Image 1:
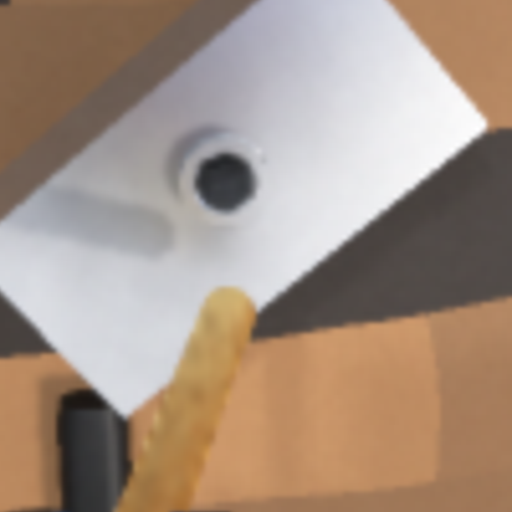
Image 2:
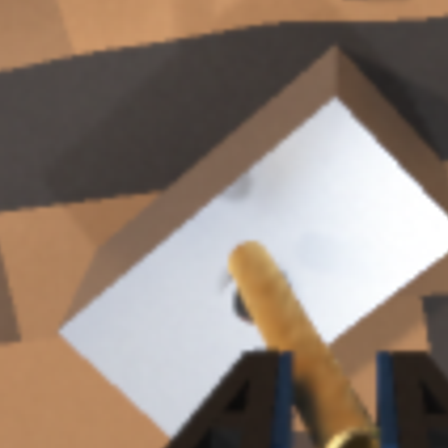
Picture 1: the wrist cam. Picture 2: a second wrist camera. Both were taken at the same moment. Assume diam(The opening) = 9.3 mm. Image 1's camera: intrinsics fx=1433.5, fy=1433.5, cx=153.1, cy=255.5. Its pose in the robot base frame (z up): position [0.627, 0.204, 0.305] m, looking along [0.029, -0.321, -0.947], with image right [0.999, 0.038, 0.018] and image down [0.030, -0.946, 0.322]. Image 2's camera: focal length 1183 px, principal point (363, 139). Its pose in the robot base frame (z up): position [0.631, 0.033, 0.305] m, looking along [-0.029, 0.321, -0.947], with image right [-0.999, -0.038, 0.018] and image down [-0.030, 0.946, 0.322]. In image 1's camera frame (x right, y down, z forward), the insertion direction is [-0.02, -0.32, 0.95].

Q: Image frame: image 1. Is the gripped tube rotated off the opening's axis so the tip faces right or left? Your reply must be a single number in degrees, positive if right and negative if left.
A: 14.8
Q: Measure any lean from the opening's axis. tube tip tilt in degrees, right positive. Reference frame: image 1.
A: 14.8
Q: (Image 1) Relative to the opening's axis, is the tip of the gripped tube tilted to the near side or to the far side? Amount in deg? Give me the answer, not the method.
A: 3.8° to the near side
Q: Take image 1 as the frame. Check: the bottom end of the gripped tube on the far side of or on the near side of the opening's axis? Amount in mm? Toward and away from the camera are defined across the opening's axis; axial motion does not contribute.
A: 15.4 mm to the far side
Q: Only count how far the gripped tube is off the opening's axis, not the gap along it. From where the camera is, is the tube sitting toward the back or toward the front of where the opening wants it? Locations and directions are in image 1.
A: back
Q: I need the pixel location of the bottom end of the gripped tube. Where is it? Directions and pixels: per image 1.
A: (229, 310)
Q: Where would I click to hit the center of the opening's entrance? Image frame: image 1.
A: (224, 183)
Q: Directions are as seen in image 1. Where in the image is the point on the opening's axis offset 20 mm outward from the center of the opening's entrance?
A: (233, 221)
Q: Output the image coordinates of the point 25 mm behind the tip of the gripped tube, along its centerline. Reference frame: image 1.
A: (197, 393)
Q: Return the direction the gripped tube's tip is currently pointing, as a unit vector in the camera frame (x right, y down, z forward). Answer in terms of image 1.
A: [0.22, -0.42, 0.88]
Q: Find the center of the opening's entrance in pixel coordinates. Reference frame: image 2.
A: (257, 302)
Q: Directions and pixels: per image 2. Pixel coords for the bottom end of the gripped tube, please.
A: (249, 261)
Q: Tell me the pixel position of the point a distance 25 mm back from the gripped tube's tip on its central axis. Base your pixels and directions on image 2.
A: (273, 306)
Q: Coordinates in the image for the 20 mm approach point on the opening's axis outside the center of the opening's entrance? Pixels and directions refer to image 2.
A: (249, 350)
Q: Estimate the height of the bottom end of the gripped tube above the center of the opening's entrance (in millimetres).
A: 14.8
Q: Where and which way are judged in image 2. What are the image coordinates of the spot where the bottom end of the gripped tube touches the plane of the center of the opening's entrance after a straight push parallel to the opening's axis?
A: (254, 230)
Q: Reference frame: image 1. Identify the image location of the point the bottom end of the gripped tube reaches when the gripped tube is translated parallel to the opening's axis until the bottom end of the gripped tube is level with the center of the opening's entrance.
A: (223, 277)
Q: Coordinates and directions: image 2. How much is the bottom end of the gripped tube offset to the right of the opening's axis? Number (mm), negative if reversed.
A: -2.7
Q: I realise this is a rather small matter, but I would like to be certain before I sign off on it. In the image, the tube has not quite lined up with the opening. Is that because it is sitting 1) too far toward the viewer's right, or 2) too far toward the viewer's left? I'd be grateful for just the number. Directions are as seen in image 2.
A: 2
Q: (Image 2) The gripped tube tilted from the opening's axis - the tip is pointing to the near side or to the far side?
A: Far side
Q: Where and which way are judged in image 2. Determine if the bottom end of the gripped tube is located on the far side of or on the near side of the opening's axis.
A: Near side
